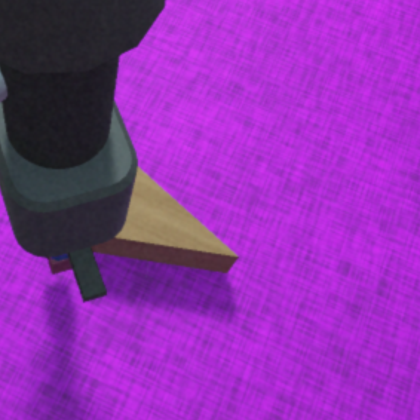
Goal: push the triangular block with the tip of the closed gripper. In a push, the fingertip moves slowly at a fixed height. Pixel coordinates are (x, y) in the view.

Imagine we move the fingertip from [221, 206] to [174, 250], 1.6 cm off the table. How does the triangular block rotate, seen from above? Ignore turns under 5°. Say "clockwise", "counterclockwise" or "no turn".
clockwise
